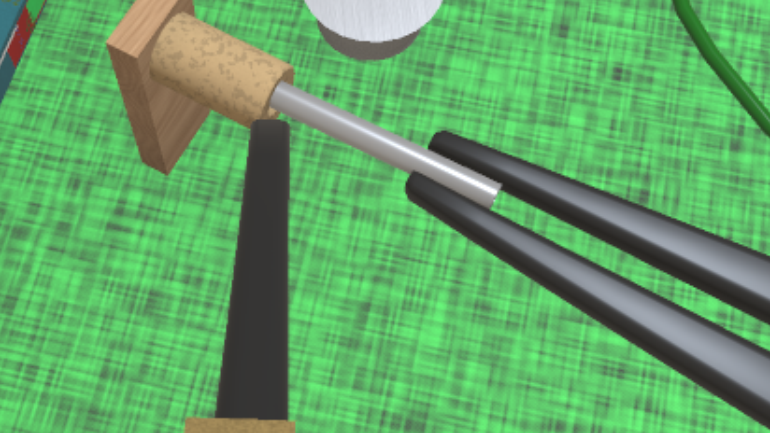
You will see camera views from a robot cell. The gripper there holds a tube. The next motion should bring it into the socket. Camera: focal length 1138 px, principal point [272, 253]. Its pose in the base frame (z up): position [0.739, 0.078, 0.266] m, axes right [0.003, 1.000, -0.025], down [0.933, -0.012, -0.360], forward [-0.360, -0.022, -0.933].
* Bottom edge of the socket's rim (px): [270, 114]
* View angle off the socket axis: 75°
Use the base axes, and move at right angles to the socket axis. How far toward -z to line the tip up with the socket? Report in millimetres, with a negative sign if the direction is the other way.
3.8
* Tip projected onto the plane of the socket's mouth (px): [275, 93]
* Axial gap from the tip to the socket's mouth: 0.3 mm
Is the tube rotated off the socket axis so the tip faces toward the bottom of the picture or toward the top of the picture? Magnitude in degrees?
Down, 1°
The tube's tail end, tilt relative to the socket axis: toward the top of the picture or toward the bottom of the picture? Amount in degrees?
Up, 1°
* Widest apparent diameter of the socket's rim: 30 px
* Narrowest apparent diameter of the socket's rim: 8 px
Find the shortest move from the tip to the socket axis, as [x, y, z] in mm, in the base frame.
[-0.4, 0.2, -3.8]
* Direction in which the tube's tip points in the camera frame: [-0.88, -0.44, 0.18]
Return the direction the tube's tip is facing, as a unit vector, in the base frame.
[-0.48, -0.88, 0.02]
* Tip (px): [276, 94]
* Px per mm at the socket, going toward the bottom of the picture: 4.6
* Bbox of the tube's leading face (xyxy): [269, 81, 283, 107]
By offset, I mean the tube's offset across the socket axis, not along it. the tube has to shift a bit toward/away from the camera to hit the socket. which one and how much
away, 3.6 mm
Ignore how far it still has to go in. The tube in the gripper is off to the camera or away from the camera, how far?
To the camera, 3.6 mm.
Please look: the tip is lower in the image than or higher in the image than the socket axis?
Higher
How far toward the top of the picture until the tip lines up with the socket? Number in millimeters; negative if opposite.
-1.1
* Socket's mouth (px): [277, 100]
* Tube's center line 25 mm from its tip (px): [381, 144]
